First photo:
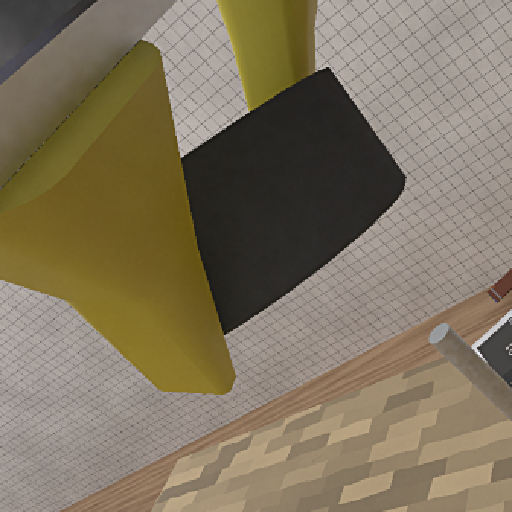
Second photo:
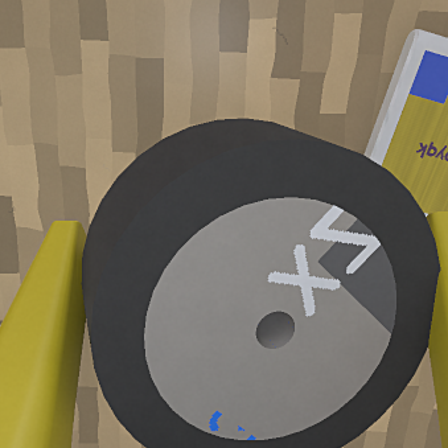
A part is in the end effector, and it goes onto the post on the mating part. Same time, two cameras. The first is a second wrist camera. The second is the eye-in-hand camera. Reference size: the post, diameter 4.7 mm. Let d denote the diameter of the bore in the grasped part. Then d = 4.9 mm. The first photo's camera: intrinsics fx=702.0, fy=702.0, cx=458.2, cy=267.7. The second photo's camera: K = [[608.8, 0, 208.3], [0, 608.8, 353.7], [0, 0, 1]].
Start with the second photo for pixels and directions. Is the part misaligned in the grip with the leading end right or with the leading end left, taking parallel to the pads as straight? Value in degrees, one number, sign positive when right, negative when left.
-17

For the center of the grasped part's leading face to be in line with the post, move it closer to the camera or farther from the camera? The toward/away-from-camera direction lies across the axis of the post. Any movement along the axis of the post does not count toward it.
farther

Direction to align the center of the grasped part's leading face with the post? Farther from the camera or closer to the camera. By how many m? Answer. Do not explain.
farther, 0.0043 m

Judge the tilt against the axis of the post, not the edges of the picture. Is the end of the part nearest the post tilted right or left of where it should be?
left

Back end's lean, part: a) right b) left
a
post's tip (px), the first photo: (438, 333)
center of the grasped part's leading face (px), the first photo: (291, 263)
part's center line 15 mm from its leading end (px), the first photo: (227, 182)
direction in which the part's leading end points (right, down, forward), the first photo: [0.56, 0.79, 0.27]
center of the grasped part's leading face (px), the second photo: (231, 274)
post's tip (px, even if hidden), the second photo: (282, 226)
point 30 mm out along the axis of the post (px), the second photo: (303, 281)
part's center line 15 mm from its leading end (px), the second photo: (262, 314)
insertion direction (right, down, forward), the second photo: [0.00, -0.46, 0.89]
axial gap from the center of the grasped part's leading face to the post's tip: 0.0313 m
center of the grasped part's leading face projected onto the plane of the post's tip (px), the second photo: (226, 218)
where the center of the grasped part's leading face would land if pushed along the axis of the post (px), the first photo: (421, 382)
